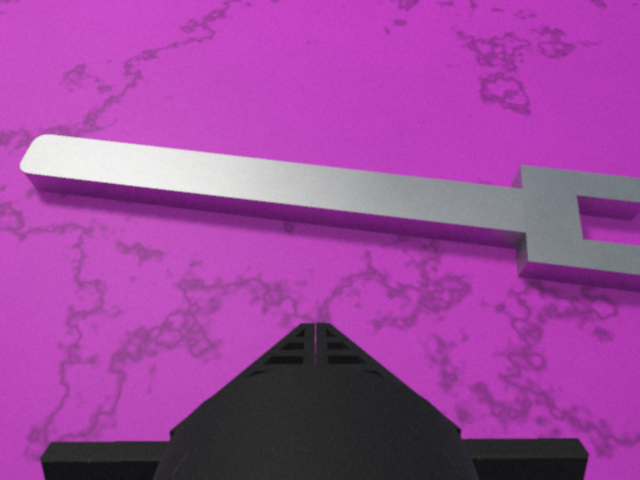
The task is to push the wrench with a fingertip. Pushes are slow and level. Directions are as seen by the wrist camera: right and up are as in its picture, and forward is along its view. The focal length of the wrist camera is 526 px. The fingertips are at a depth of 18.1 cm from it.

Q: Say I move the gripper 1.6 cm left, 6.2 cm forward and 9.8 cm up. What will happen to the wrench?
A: It slides, and turns clockwise by about 30° (seen from above).

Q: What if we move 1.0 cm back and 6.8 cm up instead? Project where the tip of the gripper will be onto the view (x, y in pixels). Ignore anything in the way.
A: [315, 135]
